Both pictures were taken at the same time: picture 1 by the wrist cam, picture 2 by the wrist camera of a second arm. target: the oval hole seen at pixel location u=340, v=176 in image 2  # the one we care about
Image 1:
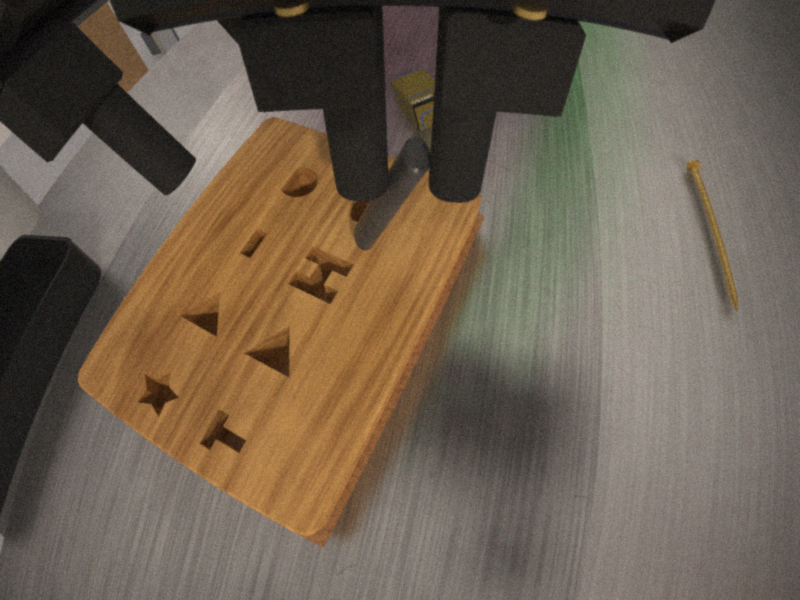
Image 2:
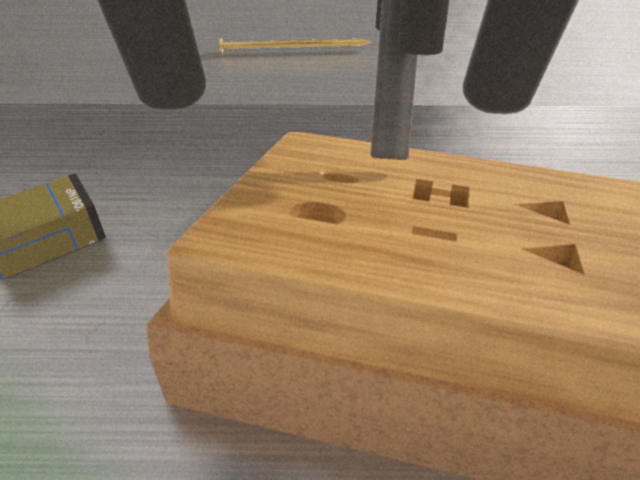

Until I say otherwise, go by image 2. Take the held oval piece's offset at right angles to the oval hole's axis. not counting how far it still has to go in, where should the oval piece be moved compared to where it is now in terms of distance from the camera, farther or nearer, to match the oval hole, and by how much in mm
nearer, 5.4 mm

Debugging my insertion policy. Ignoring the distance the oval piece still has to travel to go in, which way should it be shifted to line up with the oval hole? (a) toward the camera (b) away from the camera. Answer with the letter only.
a

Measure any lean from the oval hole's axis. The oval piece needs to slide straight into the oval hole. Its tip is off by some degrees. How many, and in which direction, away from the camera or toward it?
18 degrees, toward the camera.

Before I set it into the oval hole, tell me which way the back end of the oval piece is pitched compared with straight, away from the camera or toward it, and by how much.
Away from the camera by 18°

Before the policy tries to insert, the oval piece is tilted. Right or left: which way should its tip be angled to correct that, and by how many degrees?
Left, 2 degrees

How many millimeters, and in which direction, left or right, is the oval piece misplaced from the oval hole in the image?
13.4 mm, right

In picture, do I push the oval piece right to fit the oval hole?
No

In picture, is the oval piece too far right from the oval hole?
Yes
